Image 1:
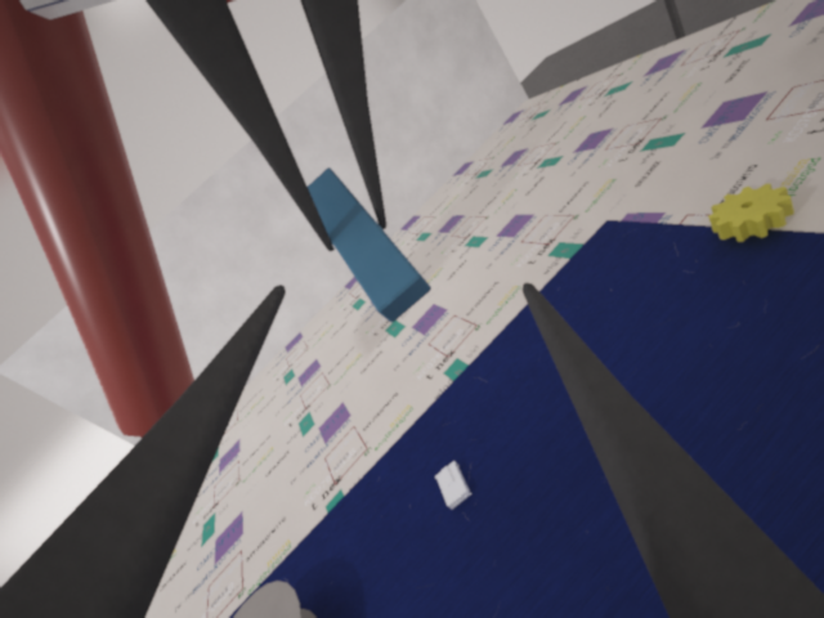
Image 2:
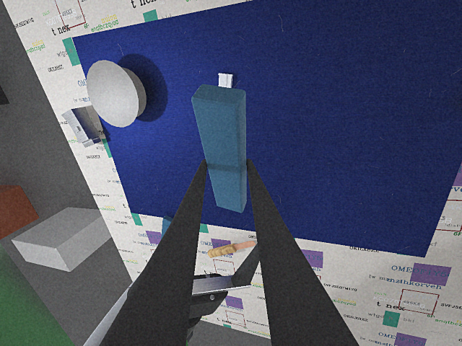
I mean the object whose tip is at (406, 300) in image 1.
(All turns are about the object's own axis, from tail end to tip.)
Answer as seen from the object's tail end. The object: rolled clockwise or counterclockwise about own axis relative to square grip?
Clockwise
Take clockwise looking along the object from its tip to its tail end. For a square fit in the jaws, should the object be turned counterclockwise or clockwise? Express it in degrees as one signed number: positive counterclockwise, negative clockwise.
-20
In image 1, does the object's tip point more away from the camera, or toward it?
Toward
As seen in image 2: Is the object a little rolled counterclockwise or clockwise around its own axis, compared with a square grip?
Clockwise
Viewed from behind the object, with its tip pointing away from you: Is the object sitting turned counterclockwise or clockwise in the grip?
Clockwise
